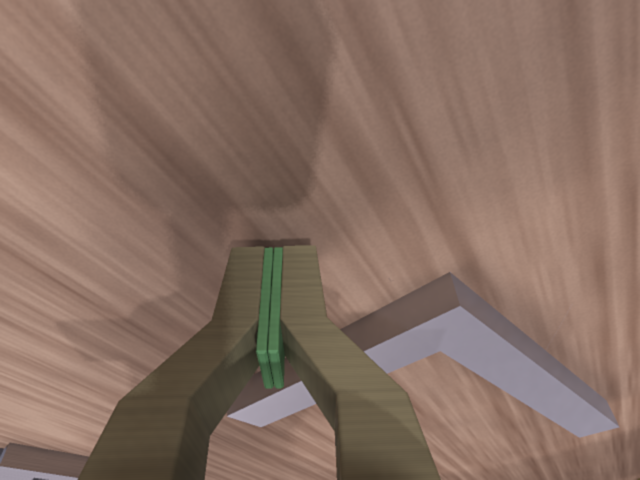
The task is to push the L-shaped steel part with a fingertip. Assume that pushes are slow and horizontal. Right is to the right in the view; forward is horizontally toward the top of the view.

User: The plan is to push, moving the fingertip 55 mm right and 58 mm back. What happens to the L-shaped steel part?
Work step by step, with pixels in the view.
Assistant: The push goes from [276, 268] to [439, 367].
In the view, it goes mostly right.
The center of mass is at [449, 372].
The push's line passes through the center of mass.
Pushing right, through the center of mass, slides it with almost no turn.
Answer: It slides along with almost no turn.
